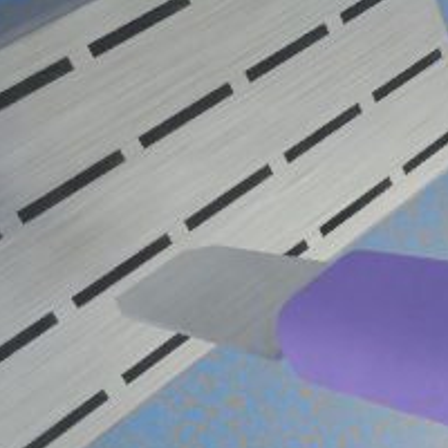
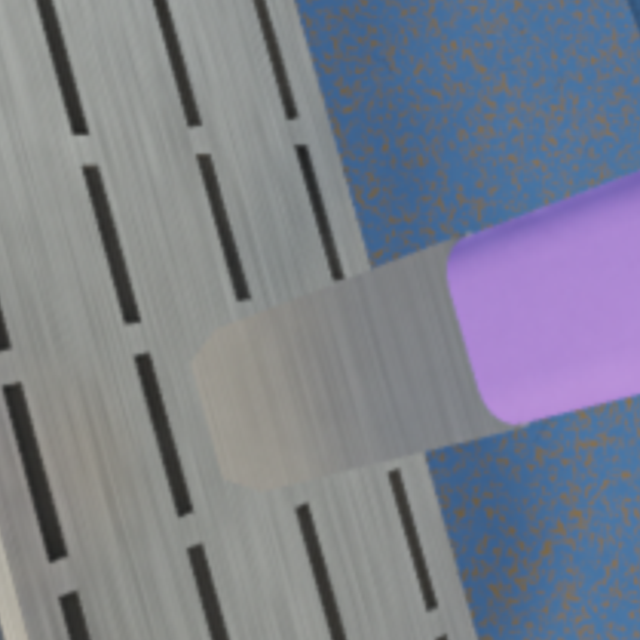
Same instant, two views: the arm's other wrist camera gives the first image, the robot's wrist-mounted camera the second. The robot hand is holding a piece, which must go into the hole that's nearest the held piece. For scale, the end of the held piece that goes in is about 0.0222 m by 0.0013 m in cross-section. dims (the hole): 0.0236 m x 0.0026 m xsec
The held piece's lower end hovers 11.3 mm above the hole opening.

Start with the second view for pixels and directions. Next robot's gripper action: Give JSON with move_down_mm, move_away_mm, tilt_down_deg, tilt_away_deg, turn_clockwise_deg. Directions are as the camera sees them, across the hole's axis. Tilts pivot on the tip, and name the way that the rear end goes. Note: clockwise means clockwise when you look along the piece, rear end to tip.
{"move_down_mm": 0.0, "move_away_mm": 0.0, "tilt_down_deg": 0, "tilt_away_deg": 0, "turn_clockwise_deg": 0}
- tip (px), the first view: x=150, y=275
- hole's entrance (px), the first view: x=123, y=269
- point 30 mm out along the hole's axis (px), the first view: x=200, y=286
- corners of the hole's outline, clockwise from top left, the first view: x=70, y=297, x=166, y=232, x=173, y=243, x=77, y=309
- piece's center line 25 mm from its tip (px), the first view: x=218, y=290
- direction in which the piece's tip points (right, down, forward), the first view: [-0.66, -0.18, 0.73]
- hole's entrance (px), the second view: x=163, y=433
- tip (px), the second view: x=208, y=419
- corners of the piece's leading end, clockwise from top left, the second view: x=190, y=363, x=194, y=362, x=226, y=476, x=222, y=478
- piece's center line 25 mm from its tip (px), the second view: x=320, y=384
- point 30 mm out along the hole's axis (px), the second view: x=290, y=394
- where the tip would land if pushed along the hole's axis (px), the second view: x=163, y=433
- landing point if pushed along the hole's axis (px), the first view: x=123, y=269
